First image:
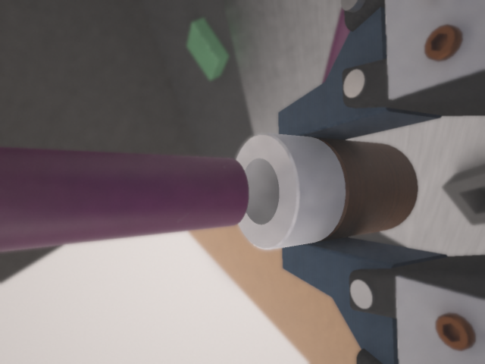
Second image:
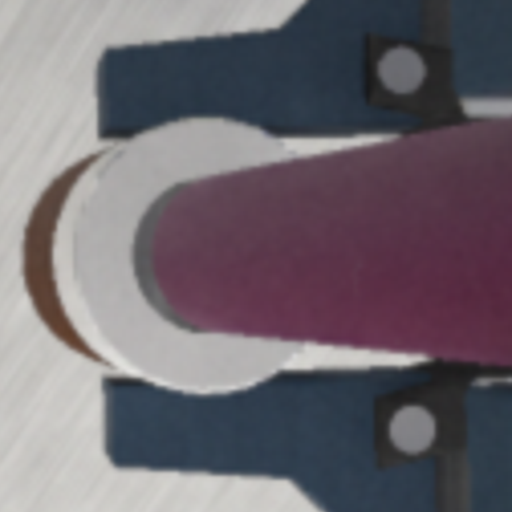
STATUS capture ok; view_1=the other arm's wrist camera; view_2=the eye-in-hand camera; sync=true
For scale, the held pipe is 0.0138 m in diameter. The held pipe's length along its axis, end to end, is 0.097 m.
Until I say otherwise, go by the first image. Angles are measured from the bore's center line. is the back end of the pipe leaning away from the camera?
no

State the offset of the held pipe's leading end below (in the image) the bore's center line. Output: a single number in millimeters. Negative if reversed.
0

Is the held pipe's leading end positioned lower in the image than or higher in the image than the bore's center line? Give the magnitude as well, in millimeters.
0 mm
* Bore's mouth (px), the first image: (258, 191)
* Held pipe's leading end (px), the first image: (228, 192)
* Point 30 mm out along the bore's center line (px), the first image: (107, 197)
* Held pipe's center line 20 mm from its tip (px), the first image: (126, 195)
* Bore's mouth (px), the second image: (210, 254)
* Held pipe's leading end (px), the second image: (229, 253)
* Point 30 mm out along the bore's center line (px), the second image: (303, 252)
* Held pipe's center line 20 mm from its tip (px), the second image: (311, 249)
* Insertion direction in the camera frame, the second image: [-0.27, 0.04, 0.96]
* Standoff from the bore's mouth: 7 mm
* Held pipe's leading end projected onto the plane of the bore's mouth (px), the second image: (210, 253)
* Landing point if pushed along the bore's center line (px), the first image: (258, 190)
